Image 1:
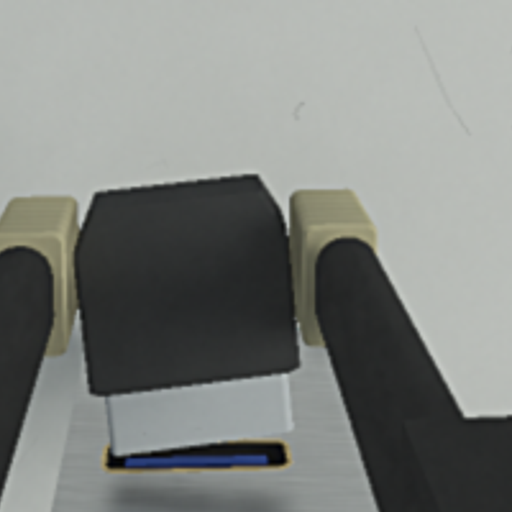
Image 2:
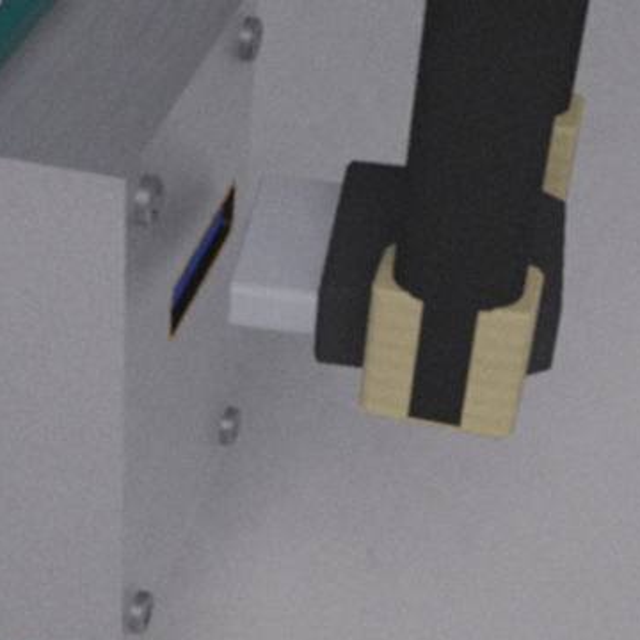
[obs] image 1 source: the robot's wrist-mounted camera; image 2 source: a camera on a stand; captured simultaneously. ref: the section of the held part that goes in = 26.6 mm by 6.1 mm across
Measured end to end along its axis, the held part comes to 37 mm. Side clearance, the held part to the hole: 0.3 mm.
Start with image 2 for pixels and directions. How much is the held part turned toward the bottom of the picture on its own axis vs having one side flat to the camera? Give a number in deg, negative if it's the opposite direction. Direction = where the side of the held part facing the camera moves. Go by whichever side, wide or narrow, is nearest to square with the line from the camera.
32
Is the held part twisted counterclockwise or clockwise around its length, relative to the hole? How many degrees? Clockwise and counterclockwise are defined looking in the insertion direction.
0 deg
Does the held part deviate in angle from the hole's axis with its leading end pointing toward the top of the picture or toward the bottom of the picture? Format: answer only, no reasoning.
down
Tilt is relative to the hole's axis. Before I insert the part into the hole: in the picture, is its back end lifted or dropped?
Lifted
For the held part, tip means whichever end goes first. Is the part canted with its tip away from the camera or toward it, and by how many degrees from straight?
Tip toward the camera, 6°
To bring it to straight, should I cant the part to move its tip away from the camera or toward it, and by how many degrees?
Tip away from the camera, 6°
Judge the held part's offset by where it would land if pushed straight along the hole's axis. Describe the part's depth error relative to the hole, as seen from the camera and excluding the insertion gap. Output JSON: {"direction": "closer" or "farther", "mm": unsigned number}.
{"direction": "closer", "mm": 2.2}
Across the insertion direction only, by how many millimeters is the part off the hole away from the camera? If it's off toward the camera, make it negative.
-2.2 mm
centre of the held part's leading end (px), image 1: (202, 433)
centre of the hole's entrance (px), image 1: (197, 455)
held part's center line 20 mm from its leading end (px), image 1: (188, 304)
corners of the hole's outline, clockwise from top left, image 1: (108, 444), (284, 441), (288, 466), (104, 470)
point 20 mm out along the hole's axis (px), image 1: (199, 329)
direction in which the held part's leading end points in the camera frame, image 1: [0.09, 0.99, 0.12]
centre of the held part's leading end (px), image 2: (245, 247)
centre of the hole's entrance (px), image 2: (203, 258)
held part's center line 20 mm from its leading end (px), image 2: (412, 266)
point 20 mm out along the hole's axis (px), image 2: (363, 287)
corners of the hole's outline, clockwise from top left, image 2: (235, 180), (233, 226), (169, 341), (171, 293)
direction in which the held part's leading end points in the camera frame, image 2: [-0.98, -0.13, 0.17]
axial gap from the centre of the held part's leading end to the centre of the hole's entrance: 5.4 mm
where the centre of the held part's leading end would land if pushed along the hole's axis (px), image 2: (203, 239)
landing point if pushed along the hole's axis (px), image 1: (201, 467)
